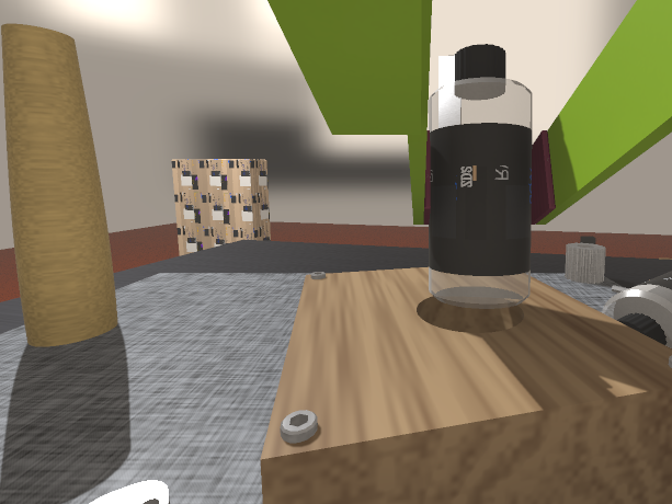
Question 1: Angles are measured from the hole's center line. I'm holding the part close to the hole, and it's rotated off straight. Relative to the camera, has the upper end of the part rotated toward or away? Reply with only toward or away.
away

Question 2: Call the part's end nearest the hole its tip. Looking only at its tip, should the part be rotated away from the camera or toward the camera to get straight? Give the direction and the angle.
Away from the camera, 5°

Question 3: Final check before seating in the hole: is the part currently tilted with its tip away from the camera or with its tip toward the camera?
It is tilted with its tip 5° toward the camera.

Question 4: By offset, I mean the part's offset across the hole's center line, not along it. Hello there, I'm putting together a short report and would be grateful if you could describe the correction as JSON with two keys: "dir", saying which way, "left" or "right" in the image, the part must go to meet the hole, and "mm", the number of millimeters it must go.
{"dir": "left", "mm": 2.9}
